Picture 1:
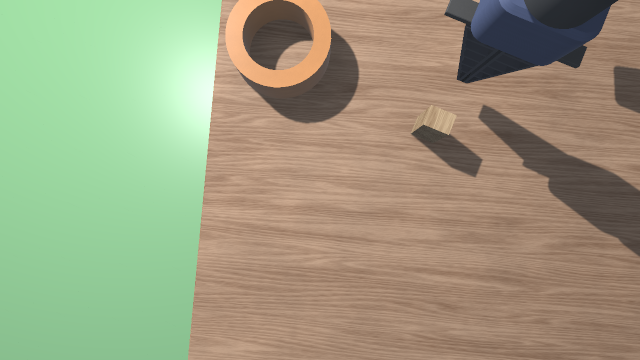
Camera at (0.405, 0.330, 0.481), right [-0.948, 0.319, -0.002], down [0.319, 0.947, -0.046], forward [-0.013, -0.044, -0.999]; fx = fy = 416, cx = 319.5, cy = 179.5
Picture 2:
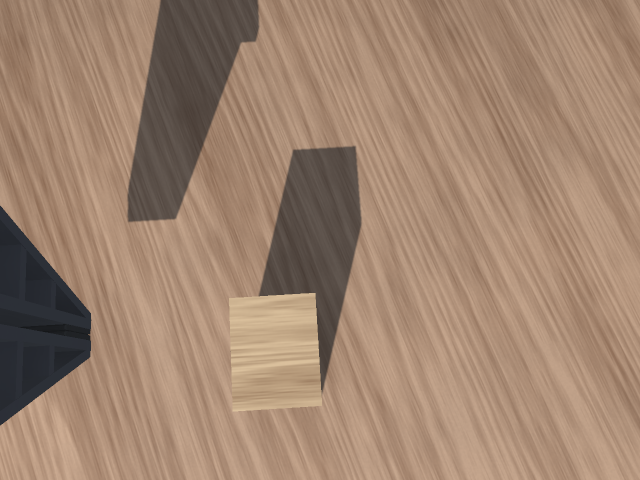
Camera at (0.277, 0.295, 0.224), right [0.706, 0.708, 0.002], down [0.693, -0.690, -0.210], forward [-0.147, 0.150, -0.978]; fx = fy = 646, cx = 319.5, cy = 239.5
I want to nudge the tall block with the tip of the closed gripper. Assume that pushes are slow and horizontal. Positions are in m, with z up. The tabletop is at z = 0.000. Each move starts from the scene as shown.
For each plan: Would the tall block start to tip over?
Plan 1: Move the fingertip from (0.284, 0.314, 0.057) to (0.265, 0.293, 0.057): Yes
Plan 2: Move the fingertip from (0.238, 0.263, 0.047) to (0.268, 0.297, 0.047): Yes
